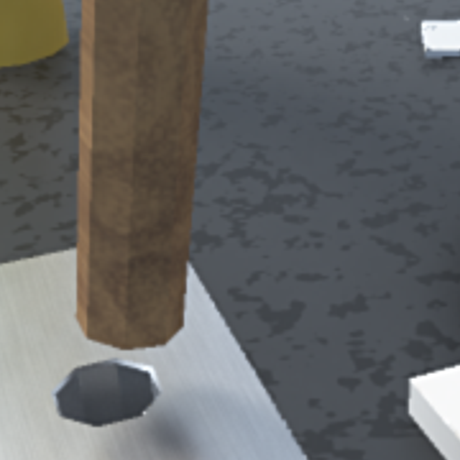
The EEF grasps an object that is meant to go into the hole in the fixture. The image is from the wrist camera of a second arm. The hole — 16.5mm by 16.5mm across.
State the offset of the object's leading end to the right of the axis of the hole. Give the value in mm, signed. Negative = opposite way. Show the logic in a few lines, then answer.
Tip at (129, 322), hole at (106, 391)
Gap along the axis ≈ 12.6 mm
Pushed straight in, it lands at (138, 385)
Its miss has a component of 32.2 px to the right
Scale that way ≈ 6.0 px/mm
Offset = 32.2 / 6.0 = 5.4 mm
Final answer: 5.4
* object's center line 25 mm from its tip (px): (136, 178)
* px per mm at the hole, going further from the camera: 3.5
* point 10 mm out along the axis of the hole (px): (98, 342)
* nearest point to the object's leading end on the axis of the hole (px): (96, 328)
